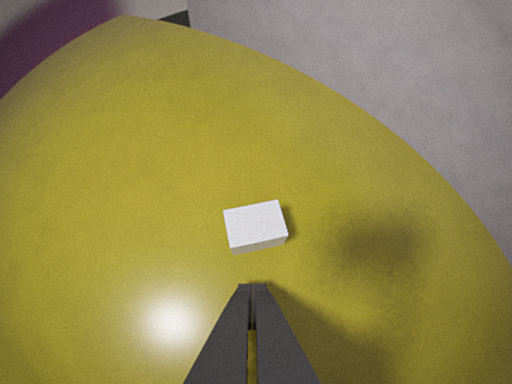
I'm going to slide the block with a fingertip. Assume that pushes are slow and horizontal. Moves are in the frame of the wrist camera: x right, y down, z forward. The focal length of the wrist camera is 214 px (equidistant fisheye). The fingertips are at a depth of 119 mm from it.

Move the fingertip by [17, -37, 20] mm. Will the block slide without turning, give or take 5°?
No.

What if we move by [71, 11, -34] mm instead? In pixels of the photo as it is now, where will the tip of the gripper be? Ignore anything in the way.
[384, 320]

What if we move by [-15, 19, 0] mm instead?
[228, 313]
